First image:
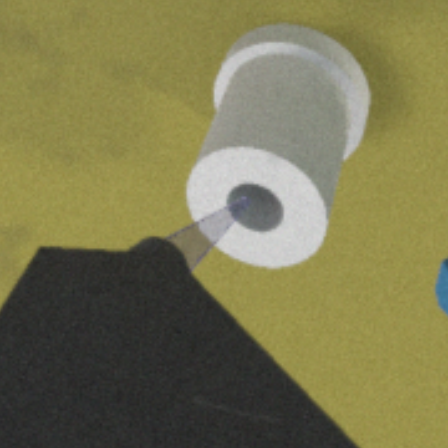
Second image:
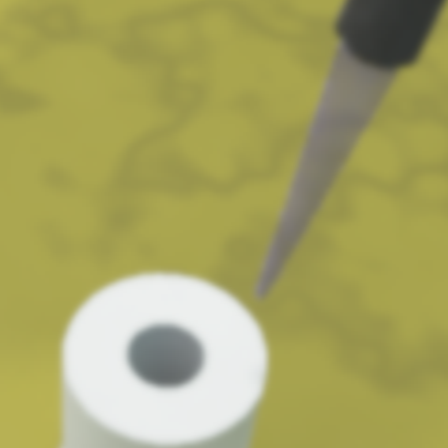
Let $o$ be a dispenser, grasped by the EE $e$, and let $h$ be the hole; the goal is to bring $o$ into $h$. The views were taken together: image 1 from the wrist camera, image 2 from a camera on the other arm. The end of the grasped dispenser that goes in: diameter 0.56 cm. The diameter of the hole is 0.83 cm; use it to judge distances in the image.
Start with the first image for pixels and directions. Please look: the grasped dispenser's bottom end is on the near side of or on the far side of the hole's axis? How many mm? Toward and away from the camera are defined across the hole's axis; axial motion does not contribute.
Near side, 8.2 mm
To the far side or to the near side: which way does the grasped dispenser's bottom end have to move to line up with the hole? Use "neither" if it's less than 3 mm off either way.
Far side
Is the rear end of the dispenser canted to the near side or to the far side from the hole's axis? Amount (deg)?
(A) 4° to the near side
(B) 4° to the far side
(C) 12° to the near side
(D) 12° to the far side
C
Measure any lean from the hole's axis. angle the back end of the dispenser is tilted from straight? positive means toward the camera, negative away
+12°
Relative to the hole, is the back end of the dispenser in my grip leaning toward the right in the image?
No
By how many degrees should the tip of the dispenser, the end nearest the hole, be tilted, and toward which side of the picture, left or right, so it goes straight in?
14° to the left
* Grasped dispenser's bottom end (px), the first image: [247, 200]
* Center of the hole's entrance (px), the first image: [255, 207]
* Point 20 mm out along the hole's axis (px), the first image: [227, 292]
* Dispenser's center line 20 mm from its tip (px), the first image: [190, 245]
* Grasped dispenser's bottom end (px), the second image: [260, 295]
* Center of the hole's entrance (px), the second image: [166, 355]
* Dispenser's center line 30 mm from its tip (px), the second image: [380, 31]
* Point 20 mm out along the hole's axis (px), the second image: [181, 226]
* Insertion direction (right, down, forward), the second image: [-0.12, 0.64, 0.76]
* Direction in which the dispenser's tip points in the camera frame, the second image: [-0.33, 0.75, 0.57]
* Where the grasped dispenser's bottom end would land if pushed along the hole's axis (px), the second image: [248, 357]
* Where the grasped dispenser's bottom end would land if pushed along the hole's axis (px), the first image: [260, 160]
